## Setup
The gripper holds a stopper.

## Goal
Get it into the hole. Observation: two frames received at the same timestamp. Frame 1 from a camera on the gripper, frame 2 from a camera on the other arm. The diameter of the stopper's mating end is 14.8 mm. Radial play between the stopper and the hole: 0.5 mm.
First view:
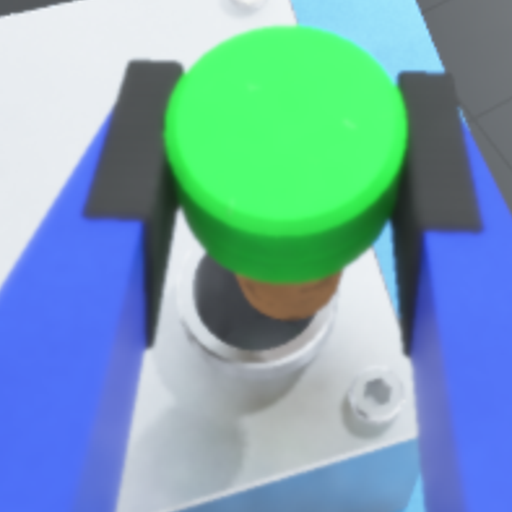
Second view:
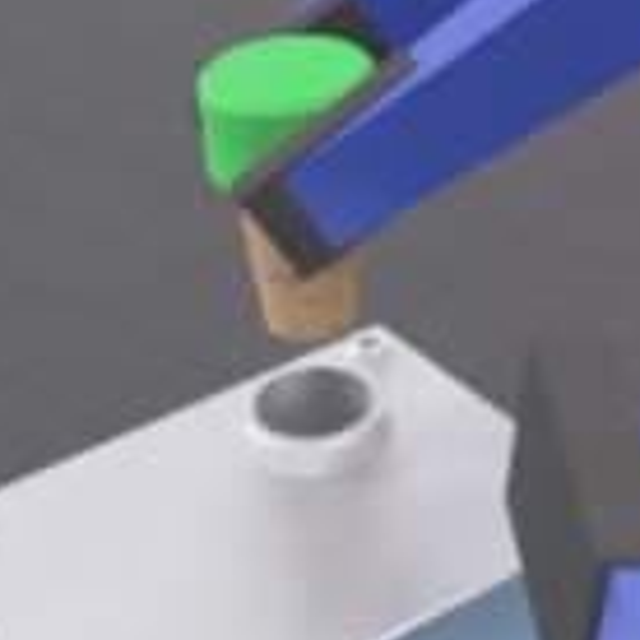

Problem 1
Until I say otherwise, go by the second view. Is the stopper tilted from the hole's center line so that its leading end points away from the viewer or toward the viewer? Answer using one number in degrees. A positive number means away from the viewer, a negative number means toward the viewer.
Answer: 0.1
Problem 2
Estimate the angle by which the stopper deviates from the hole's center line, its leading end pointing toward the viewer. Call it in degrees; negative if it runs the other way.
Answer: -0.1
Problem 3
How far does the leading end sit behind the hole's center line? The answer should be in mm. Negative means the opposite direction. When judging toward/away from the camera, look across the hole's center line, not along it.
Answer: 4.4
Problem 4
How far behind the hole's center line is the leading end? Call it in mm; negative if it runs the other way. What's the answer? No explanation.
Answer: 4.4
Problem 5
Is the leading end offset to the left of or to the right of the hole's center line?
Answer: right
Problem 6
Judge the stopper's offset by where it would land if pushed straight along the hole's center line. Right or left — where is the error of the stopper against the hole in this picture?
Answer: Right
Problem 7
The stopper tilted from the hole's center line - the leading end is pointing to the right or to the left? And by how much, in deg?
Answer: left, 0.2°
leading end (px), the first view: (290, 269)
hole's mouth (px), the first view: (257, 286)
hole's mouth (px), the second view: (313, 401)
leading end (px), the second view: (311, 316)
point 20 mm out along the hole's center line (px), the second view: (297, 266)
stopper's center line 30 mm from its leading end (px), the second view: (289, 100)
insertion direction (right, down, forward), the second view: [0.11, 0.85, 0.51]
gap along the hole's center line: 10.0 mm
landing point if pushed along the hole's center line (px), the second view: (319, 381)
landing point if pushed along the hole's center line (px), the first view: (291, 302)
